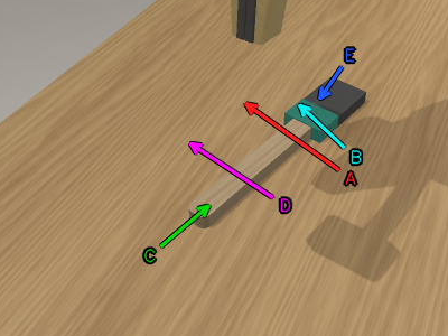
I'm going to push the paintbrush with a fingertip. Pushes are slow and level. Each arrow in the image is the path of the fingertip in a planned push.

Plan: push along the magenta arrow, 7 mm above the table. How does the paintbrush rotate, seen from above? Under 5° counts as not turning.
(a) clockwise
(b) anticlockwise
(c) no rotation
a
